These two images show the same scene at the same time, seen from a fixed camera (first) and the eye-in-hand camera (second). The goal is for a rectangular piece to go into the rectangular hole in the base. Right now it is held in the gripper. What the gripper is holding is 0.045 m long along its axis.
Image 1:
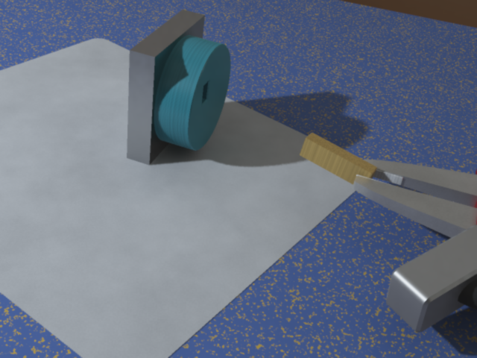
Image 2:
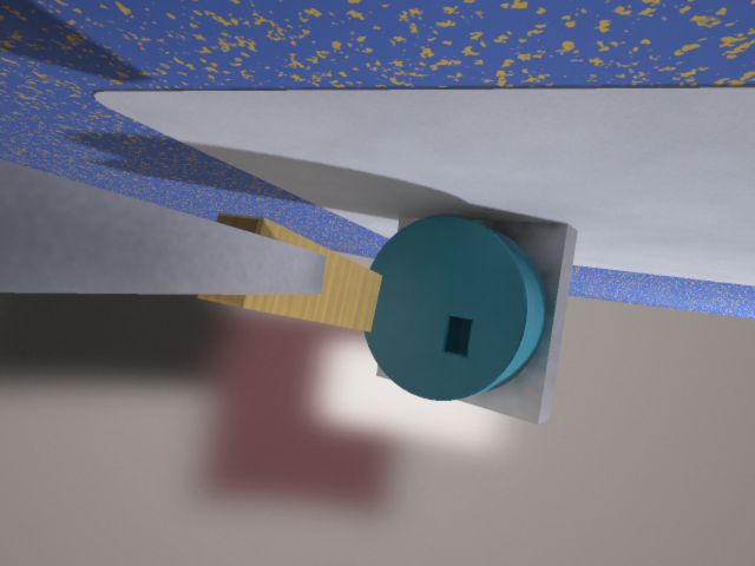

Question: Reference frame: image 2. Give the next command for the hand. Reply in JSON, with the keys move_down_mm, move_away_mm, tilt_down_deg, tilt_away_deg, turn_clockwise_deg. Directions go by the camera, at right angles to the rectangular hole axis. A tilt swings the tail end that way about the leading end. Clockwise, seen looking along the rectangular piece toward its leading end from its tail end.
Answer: {"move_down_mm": 9.1, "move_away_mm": 8.9, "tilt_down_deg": 5, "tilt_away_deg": 12, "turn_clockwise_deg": 0}
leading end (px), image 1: x=305, y=143
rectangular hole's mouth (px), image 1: x=205, y=93
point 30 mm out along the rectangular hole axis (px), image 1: x=250, y=105
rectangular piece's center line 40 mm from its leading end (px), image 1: x=363, y=175
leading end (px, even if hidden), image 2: x=360, y=300
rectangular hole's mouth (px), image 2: x=457, y=335
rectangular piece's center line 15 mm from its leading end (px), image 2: x=329, y=290
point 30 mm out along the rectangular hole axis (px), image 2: x=415, y=336
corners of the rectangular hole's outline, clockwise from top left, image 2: x=448, y=315, x=471, y=319, x=465, y=356, x=443, y=351
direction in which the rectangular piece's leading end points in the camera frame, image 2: [0.40, 0.18, 0.90]
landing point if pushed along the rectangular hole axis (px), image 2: x=480, y=311
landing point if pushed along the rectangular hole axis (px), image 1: x=199, y=112
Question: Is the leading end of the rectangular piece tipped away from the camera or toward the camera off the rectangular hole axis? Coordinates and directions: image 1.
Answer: away
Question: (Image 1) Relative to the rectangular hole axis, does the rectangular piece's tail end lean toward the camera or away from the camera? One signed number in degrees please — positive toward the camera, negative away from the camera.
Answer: +7
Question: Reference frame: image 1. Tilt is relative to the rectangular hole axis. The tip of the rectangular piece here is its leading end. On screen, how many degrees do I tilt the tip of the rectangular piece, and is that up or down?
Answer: 12°, down
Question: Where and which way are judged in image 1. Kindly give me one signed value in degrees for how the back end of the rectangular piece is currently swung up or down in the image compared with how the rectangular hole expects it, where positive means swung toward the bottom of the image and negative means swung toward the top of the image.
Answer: +12°
